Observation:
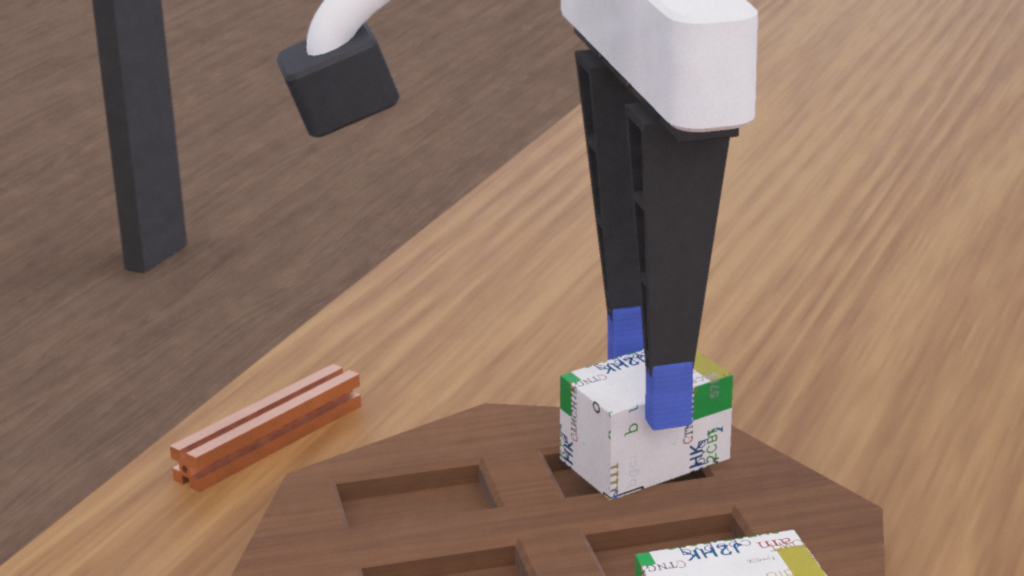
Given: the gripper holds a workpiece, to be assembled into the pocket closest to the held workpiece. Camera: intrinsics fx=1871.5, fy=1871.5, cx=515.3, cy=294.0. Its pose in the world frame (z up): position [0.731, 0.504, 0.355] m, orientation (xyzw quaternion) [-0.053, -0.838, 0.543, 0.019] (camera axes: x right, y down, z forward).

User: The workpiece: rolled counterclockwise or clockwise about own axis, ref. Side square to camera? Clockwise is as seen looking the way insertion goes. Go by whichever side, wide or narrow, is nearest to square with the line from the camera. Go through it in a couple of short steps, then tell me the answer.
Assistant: Across its bottom, its midline runs from (584, 479) to (702, 439)
Square to the camera, that would run from (573, 457) to (716, 461)
So it's rolled about 35° counterclockwise
Answer: Counterclockwise

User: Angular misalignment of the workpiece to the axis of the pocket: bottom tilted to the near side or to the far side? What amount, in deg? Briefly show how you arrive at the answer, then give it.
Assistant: Bottom at (644, 459)
10 mm back along its center line: (645, 436)
If it were straight, that would be at (644, 435)
The difference has a component of 0.5 px to the near side
At about 1.3 px/mm, that's 0.5 / 1.3 = 0.4 mm
Its tail end leans asin(0.4 / 10) = 2° that way, so its bottom points to the far side
Answer: Far side, 2°

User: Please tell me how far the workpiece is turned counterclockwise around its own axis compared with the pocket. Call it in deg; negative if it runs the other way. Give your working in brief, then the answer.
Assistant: Across its bottom, its midline runs from (584, 479) to (702, 439)
Matched to the pocket, that would run from (575, 469) to (712, 449)
So it's rolled about 18° counterclockwise
Answer: 18

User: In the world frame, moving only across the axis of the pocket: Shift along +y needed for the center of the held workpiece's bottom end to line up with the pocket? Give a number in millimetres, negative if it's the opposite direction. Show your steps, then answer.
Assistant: Move right ≈ -7.6 mm, along [-0.99, 0.17, 0.00]
Move to the far side ≈ -0.5 mm, along [-0.17, -0.99, 0.00]
y: -7.6 × 0.17 + -0.5 × -0.99 = -0.8 mm
Answer: -0.8

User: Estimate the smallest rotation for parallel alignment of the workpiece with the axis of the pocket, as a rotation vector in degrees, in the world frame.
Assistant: [2, 0, 0]

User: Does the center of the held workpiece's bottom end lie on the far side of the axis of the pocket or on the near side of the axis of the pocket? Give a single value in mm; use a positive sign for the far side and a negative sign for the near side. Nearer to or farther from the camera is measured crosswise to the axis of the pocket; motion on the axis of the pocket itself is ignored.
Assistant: 0.5

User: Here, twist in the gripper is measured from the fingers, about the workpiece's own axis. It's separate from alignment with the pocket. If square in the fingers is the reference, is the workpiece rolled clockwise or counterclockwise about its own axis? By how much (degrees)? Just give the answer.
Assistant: Counterclockwise, 18°

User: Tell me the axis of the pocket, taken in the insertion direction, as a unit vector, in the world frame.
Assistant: [0.00, 0.00, -1.00]

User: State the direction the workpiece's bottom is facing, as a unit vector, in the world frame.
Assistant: [0.01, -0.04, -1.00]

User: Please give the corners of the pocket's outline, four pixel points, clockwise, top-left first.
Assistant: (542, 450), (679, 431), (708, 474), (566, 494)

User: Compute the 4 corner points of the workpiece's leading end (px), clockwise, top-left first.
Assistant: (560, 459), (676, 420), (729, 459), (610, 500)

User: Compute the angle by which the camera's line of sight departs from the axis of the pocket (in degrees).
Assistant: 61°

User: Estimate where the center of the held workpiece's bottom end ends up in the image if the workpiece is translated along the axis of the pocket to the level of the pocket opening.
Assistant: (644, 461)
